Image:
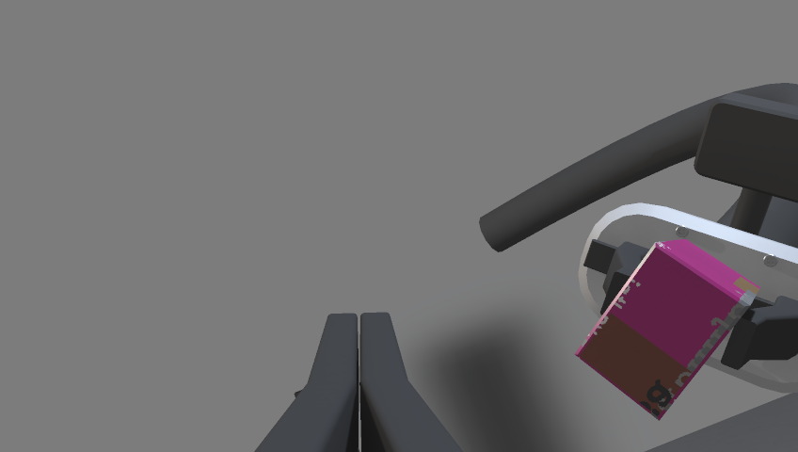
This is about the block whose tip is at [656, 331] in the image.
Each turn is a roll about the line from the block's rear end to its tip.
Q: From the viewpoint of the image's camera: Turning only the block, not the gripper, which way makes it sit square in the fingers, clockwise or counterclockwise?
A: counterclockwise
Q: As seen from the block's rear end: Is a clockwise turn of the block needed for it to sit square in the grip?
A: yes
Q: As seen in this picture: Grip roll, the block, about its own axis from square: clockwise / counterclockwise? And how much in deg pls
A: clockwise, 15°
